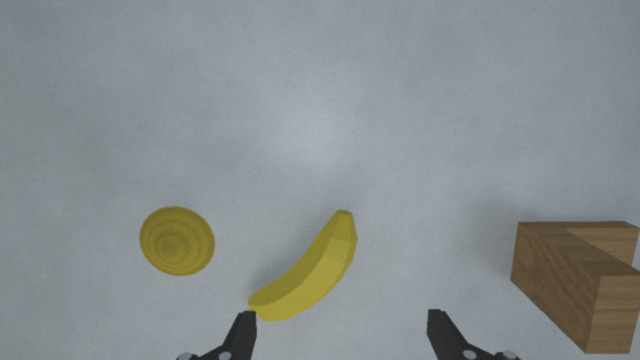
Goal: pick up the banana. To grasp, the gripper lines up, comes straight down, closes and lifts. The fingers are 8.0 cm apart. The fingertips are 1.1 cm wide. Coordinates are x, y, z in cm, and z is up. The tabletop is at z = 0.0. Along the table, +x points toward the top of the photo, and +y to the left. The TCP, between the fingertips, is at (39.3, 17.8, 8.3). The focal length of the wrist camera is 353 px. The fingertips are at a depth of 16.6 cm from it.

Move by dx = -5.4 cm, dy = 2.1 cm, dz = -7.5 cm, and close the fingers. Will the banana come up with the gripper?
No

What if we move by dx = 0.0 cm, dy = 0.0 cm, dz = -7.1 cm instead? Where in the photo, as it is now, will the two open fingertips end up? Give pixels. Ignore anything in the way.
(275, 255) and (395, 254)

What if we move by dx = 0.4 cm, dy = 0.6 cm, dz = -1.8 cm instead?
(250, 293) and (404, 292)
